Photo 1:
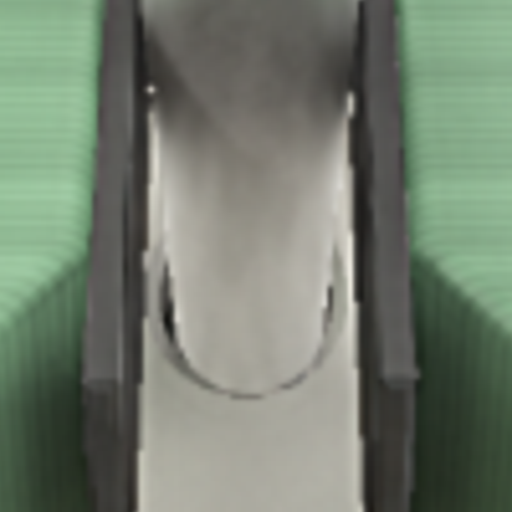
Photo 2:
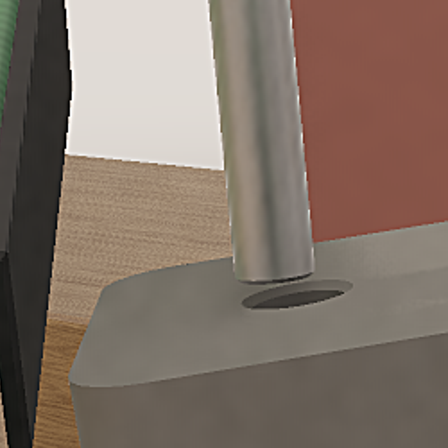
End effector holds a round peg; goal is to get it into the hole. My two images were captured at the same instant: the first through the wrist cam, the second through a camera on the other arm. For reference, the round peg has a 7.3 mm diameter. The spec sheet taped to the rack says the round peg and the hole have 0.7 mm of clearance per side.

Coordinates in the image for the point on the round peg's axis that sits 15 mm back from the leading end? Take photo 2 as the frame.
(259,113)

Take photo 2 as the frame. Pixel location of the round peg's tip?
(275,278)

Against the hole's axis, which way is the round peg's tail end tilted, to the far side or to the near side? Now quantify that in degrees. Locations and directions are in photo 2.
far side, 2.5°

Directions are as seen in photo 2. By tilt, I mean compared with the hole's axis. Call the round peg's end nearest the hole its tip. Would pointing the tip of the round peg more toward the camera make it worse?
Yes

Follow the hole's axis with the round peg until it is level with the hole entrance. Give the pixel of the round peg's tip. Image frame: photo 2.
(278,297)

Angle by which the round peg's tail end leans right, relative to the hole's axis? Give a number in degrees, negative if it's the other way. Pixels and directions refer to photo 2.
+3.8

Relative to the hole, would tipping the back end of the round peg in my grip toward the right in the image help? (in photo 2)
No

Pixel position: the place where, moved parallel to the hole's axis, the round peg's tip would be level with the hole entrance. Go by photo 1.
(248,328)

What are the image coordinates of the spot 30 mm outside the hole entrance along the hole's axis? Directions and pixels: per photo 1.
(275,169)

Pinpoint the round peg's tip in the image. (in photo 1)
(250,323)

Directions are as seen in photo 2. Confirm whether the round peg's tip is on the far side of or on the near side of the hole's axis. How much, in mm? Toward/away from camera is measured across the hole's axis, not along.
near side, 0.2 mm

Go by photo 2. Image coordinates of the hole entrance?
(297,294)

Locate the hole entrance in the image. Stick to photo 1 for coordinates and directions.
(246,295)

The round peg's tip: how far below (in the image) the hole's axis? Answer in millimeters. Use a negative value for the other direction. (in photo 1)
+1.7
